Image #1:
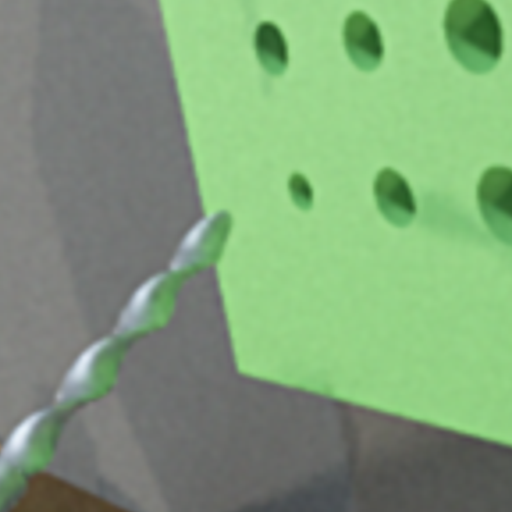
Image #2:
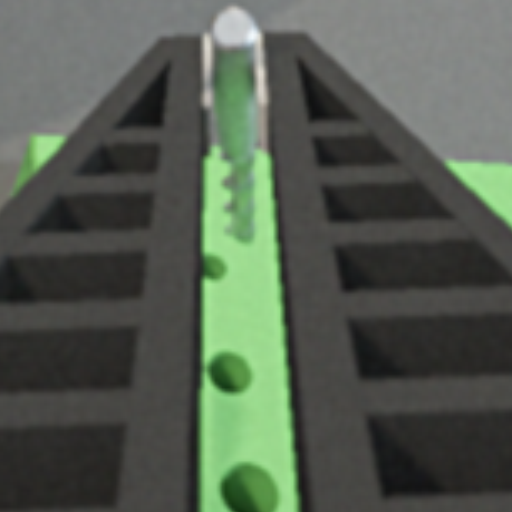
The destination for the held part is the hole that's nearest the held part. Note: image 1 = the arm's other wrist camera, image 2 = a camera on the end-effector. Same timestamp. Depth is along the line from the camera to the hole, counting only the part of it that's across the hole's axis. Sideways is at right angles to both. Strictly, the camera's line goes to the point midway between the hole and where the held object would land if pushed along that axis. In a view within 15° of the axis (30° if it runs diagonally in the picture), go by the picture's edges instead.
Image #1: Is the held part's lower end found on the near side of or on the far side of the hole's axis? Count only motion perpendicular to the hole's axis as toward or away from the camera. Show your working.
Image #1: leading end at (224, 223), hole at (300, 191)
Image #2: leading end at (239, 234), hole at (211, 267)
Let g be the gap along the axis, d the offset away from image #1's camera, and s the offset downward in image #1
s ≈ 0.7 mm
In image #1 it looks 7.4 mm out along the axis: 0.84 g + 0.54 d = 7.4
In image #2 it looks 1.3 mm across the axis (right is positive): -0.66 d - 0.75 s = 1.3
Solving: g = 10.6 mm, d = -2.8 mm
Answer: near side
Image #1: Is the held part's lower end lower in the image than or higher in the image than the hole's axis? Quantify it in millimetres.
0.7 mm lower
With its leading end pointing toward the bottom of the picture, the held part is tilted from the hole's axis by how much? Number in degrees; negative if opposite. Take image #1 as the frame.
-23
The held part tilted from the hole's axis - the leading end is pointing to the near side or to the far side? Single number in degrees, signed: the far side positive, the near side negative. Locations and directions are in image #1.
17
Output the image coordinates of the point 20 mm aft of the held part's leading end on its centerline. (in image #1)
(107, 360)
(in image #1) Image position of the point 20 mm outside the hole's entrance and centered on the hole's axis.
(119, 247)
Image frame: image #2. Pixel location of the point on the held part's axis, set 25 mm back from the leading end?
(237, 168)
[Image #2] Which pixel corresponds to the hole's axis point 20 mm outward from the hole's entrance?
(260, 161)
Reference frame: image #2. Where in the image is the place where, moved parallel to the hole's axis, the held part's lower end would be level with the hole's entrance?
(214, 288)
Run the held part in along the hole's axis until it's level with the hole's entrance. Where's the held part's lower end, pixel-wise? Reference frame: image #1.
(319, 194)
